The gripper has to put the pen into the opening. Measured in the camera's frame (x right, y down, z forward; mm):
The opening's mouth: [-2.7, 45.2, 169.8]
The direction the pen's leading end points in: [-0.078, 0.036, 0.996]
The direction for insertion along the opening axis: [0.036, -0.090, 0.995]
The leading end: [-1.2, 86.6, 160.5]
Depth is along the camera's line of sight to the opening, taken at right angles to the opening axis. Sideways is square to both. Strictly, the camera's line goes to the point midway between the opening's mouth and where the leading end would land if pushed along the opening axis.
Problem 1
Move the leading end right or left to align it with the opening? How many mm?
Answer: 6 mm left
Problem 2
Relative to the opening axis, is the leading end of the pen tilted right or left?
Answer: Left
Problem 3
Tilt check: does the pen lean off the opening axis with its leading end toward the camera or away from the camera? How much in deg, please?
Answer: 7.8 degrees away
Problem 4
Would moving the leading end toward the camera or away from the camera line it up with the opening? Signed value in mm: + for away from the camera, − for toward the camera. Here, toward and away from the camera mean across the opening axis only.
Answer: -40
